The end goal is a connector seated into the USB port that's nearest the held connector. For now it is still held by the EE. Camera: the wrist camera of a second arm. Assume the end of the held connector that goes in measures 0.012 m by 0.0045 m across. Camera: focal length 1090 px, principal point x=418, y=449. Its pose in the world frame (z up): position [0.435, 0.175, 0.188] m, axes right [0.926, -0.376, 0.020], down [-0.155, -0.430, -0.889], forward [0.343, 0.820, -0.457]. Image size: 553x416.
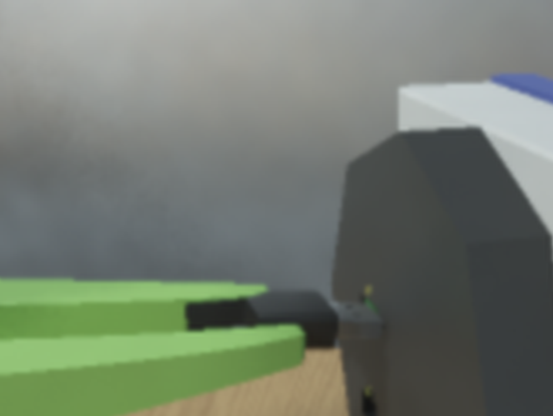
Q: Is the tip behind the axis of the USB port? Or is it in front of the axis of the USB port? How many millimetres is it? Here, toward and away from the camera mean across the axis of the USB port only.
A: Can't tell exactly from this view: somewhere between 16.0 mm in front and 5.0 mm in front. A closer look or another angle would help.
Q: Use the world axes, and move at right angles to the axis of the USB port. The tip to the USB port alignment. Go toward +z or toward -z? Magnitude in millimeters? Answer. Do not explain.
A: 0.4 mm -z
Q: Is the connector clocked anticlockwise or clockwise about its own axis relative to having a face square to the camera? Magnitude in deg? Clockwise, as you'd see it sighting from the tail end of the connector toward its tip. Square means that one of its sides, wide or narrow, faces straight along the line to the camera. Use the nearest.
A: Hard to tell from this view: somewhere between 34° clockwise and 3° clockwise. I'd look again from closer, or from another side.
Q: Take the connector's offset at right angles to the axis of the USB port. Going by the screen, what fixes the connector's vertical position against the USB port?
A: Bring it higher
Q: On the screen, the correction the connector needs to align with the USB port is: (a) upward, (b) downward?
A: (a) upward
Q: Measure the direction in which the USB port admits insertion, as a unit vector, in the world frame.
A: [1.00, 0.00, 0.00]
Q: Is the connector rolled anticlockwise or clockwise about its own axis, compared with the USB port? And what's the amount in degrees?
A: Hard to tell from this view: somewhere between 18° clockwise and 14° anticlockwise. I'd look again from closer, or from another side.
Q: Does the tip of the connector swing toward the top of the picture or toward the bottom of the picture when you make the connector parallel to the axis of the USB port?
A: up
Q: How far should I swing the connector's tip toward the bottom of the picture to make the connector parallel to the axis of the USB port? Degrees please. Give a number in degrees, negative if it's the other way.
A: -7
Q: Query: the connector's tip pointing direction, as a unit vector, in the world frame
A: [0.99, 0.00, -0.14]
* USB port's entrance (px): x=369, y=310
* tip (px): x=374, y=320
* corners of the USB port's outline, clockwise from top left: x=360, y=292, x=378, y=309, x=378, y=329, x=360, y=312
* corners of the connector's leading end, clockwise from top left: x=367, y=303, x=384, y=321, x=381, y=339, x=365, y=320
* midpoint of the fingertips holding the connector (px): x=286, y=323
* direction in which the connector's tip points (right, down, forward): [0.92, -0.03, 0.40]
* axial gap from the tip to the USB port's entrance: 1.5 mm
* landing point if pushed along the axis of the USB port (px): x=380, y=320
